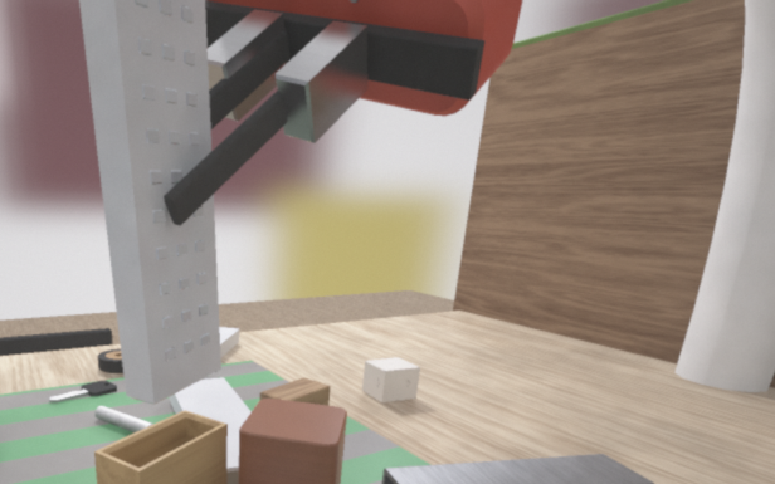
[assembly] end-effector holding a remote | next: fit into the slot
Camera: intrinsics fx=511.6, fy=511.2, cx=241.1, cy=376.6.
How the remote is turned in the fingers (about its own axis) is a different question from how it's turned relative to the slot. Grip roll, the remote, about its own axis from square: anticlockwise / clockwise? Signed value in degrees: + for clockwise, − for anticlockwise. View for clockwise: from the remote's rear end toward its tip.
-5

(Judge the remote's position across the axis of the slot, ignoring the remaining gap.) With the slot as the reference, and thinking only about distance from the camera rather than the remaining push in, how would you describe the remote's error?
Further from the camera than the target

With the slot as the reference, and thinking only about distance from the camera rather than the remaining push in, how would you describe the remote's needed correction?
Closer to the camera

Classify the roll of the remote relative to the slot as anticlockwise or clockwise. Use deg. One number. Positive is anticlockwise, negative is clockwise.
2

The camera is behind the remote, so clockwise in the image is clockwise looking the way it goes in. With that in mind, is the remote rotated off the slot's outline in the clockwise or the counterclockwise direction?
It's rotated off in the counterclockwise direction.

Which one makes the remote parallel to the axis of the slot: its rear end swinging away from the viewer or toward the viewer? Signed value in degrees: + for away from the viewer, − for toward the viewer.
1

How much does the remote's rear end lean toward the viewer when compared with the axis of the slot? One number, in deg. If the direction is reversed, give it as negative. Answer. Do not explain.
1
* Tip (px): (177, 384)
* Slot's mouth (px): (165, 436)
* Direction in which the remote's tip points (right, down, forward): [0.03, 0.93, 0.36]
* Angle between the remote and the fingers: 57 deg
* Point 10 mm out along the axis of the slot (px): (164, 414)

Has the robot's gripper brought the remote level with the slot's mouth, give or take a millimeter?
No
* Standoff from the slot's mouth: 21.7 mm
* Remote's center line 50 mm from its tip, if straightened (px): (174, 256)
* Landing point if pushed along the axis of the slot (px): (178, 433)
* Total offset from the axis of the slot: 5.7 mm
